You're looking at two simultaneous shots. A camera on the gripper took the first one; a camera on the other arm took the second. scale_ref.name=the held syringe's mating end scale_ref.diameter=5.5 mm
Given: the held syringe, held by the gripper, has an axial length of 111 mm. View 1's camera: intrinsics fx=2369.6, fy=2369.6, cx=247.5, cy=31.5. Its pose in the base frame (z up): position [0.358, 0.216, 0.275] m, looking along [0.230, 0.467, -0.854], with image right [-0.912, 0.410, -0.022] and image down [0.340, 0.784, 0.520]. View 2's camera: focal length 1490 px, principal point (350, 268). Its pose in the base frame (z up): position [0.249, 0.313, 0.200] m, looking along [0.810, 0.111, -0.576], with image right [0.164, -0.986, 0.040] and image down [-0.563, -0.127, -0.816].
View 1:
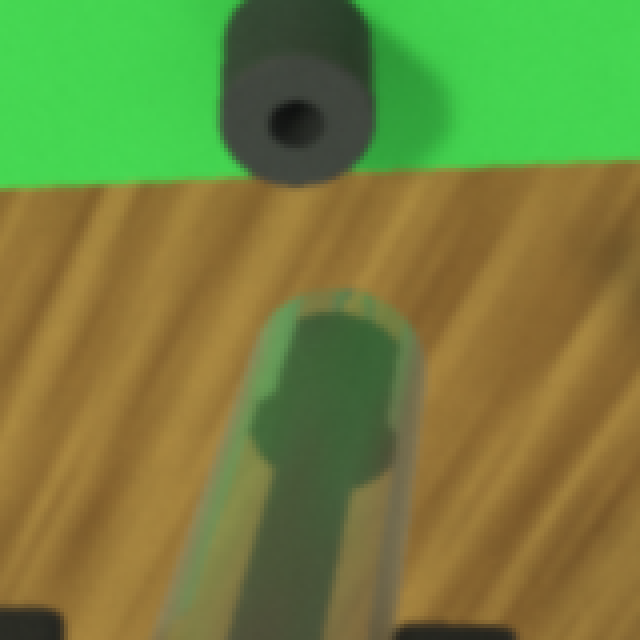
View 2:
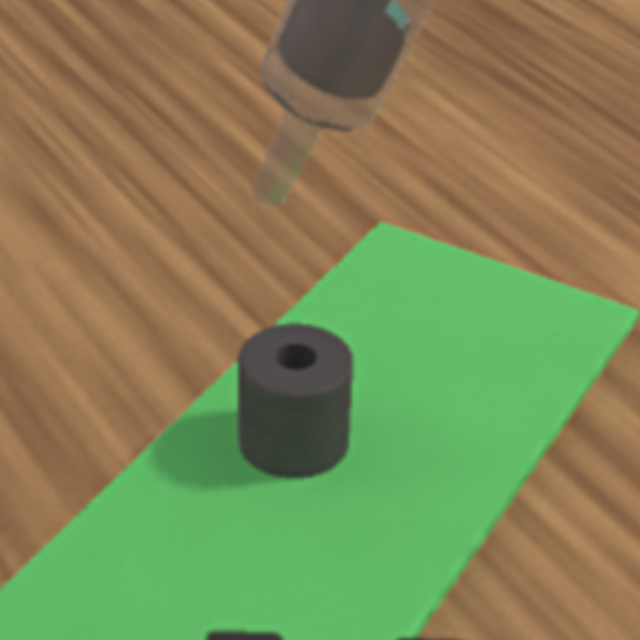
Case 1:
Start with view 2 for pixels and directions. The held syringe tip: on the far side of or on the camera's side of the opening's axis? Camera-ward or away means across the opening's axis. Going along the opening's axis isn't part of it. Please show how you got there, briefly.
View 2: tip at (268, 194), opening at (295, 356)
View 1: tip at (353, 310), opening at (296, 124)
Let g be the gap along the axis, d the offset away from view 2's camera, and s the offset to the right in view 2
s ≈ -4.2 mm
In view 2 it looks 21.1 mm out along the axis: 0.78 g + 0.62 d + 0.01 s = 21.1
In view 1 it looks 5.5 mm across the axis (right is positive): -0.82 d - 0.57 s = 5.5
Solving: g = 30.1 mm, d = -3.8 mm
Answer: Camera's side

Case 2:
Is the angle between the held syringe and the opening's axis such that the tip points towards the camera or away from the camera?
Away

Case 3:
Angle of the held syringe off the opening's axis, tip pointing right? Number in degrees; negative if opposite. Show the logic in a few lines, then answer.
Tip at (268, 194)
20 mm back along its center line: (324, 76)
If it were straight, that would be at (269, 56)
The difference has a component of 55.3 px right
At about 8.17 px/mm, that's 55.3 / 8.17 = 6.8 mm
Its rear end leans asin(6.8 / 20) = 20° that way, so its tip points left
Answer: -20
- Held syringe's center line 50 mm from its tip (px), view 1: (305, 512)
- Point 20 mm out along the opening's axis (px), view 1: (295, 236)
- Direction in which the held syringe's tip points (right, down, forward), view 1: [0.12, -0.19, 0.98]
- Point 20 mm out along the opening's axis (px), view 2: (298, 242)
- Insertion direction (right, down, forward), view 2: [-0.04, 0.82, 0.58]
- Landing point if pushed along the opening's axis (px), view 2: (266, 373)
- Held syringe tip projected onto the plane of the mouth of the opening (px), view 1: (348, 134)

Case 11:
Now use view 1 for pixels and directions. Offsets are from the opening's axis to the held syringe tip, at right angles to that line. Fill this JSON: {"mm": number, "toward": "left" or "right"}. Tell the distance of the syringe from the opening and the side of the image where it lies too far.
{"mm": 5.5, "toward": "right"}

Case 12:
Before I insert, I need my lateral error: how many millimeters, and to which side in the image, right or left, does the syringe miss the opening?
5.5 mm, right

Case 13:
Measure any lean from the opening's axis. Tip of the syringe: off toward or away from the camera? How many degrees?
Away, 21°
